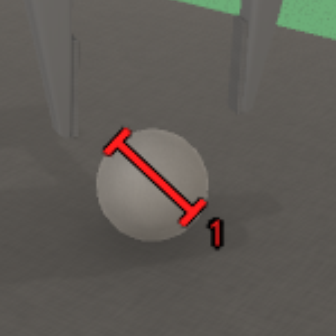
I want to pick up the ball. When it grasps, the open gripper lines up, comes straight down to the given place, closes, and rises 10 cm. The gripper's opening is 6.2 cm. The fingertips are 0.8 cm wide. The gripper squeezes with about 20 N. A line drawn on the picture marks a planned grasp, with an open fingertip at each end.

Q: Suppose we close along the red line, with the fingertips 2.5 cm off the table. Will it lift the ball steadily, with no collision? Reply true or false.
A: true
